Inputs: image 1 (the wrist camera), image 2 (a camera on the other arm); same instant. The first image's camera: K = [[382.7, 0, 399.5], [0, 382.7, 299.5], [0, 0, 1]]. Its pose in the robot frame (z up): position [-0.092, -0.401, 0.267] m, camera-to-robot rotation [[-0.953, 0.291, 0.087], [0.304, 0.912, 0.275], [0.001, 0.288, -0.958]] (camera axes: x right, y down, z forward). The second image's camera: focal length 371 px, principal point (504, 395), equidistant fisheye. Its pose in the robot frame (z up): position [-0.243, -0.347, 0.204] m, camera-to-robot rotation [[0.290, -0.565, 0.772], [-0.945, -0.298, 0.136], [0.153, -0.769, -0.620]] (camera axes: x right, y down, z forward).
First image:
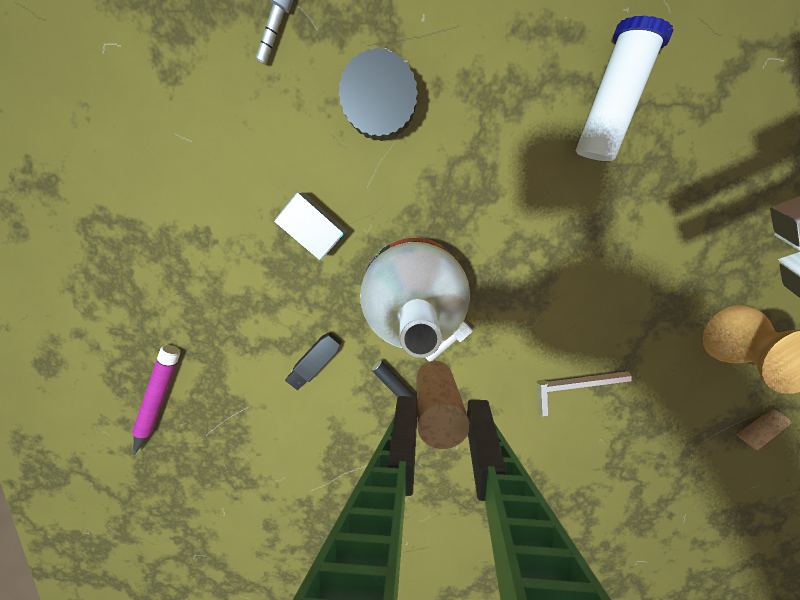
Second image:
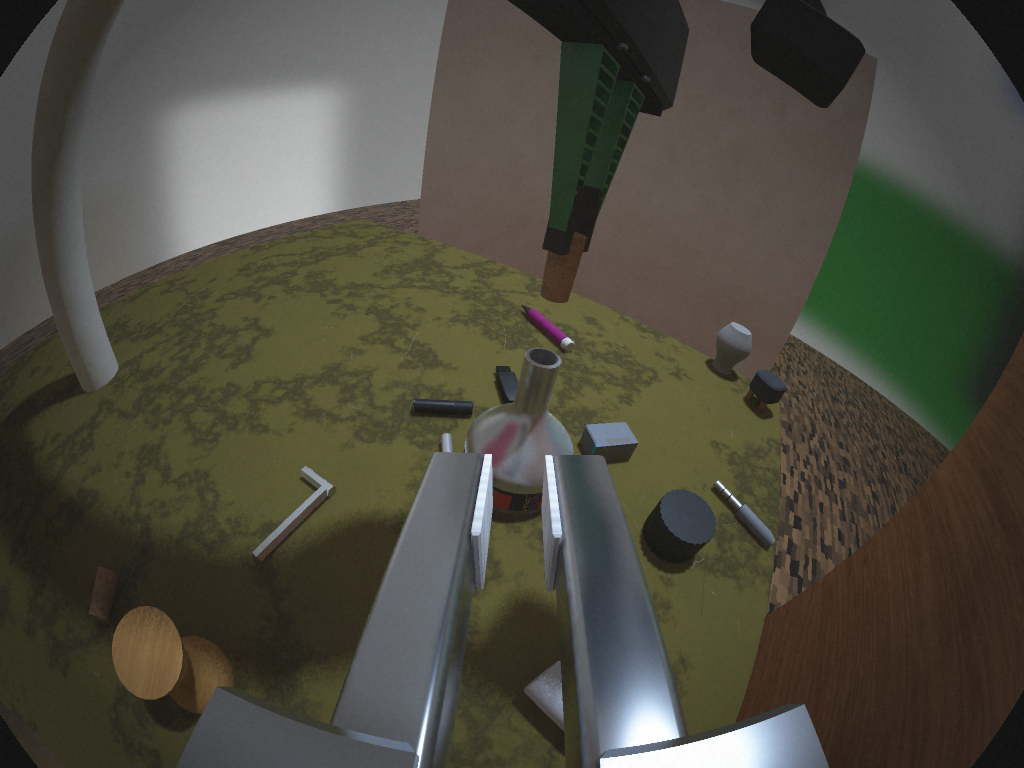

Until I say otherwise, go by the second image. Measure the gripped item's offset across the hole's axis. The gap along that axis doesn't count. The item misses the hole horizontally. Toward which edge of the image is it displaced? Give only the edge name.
left
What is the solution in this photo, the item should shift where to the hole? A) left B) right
B
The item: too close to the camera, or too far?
Too close
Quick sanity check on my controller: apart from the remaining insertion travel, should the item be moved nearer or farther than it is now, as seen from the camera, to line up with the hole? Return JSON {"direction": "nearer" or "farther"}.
{"direction": "farther"}
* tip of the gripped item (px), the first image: (434, 376)
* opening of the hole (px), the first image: (420, 339)
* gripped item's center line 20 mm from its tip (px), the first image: (439, 407)
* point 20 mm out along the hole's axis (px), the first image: (423, 358)
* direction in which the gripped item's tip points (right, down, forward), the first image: [0.00, -0.29, 0.96]
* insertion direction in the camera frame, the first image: [0.00, -0.29, 0.96]
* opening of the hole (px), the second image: (543, 356)
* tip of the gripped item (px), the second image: (554, 296)
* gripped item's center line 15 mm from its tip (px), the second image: (561, 266)
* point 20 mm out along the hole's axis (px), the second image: (552, 322)
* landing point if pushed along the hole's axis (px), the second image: (539, 358)
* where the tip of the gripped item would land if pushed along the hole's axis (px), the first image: (427, 340)
